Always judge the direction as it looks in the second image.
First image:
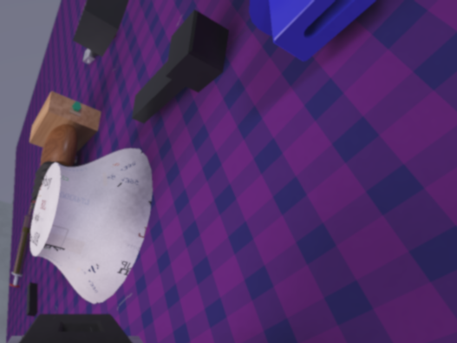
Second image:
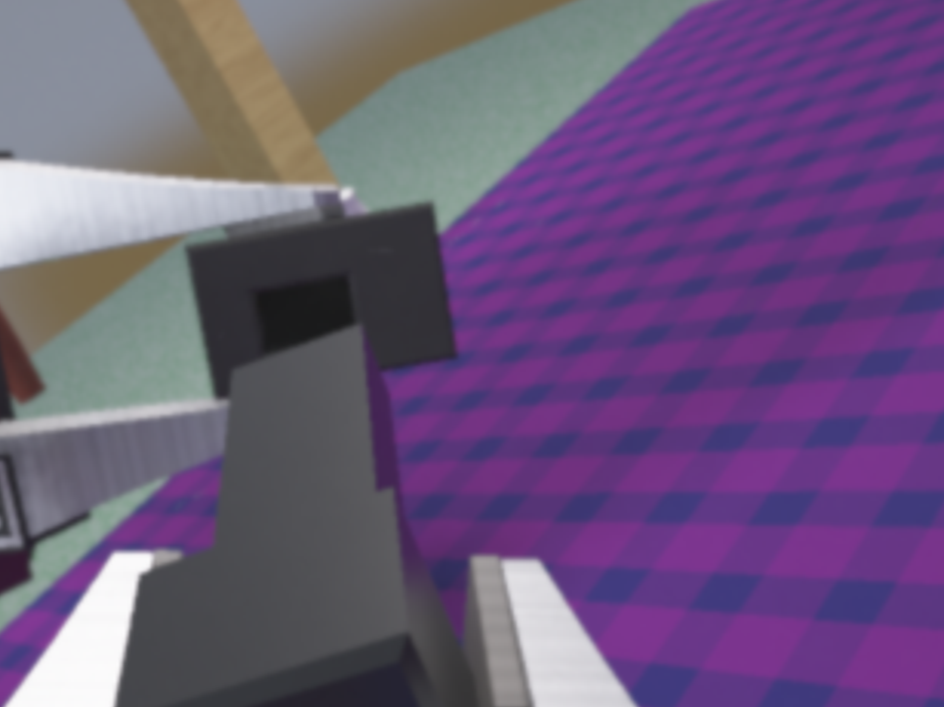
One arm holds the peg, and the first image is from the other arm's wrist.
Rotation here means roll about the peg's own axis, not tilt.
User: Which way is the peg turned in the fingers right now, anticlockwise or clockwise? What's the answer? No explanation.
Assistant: Anticlockwise
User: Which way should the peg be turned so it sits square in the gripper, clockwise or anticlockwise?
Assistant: Clockwise
